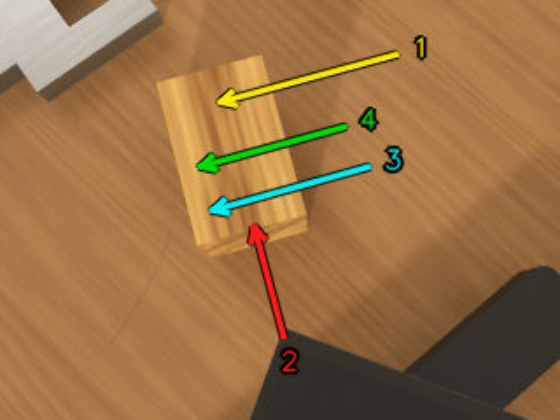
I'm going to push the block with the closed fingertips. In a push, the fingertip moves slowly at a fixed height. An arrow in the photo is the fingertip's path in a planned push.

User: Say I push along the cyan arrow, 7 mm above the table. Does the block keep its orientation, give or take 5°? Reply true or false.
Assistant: false

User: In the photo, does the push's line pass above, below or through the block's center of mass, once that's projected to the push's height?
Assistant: Below it

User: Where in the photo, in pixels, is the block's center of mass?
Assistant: [236, 161]

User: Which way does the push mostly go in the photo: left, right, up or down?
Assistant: left

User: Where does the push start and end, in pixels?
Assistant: From [368, 166] to [212, 210]
